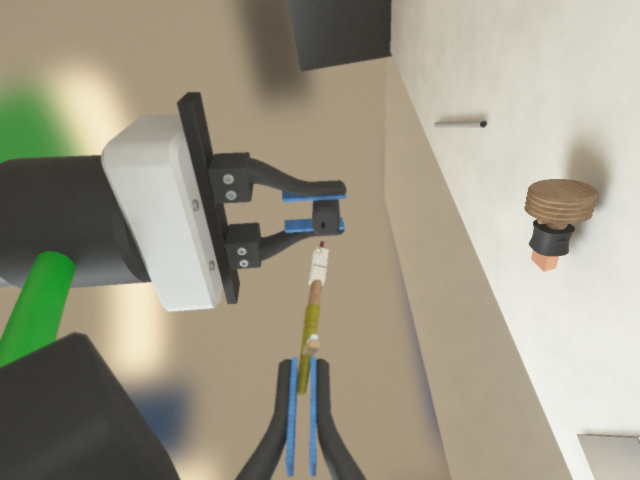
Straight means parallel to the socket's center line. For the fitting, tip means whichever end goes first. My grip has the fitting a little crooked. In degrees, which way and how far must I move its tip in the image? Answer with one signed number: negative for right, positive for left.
6.0°
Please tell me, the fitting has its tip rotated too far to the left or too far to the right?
Too far to the right.
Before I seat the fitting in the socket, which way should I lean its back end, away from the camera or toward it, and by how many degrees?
Toward the camera, by 16.1 degrees.
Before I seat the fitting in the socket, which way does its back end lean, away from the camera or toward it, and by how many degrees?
Away from the camera, by 16.1 degrees.
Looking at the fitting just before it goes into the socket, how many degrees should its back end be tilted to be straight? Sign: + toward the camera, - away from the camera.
+16.1°
